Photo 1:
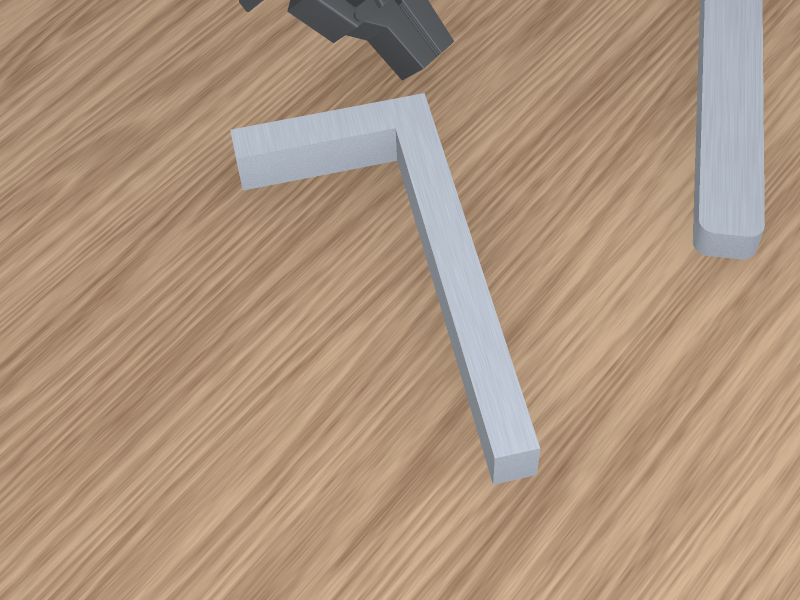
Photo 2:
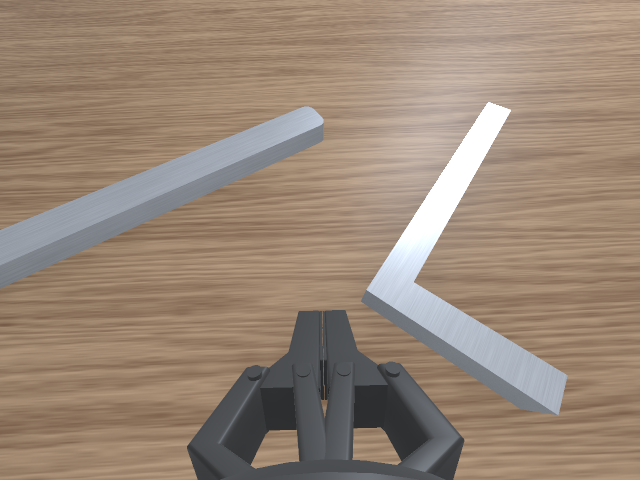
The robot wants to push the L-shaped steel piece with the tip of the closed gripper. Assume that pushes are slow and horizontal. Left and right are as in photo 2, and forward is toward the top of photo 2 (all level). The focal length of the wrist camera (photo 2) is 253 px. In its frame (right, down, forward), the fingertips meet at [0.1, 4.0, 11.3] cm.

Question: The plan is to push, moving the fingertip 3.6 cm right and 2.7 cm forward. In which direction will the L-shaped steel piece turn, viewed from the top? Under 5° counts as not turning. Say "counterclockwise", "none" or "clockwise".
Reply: none
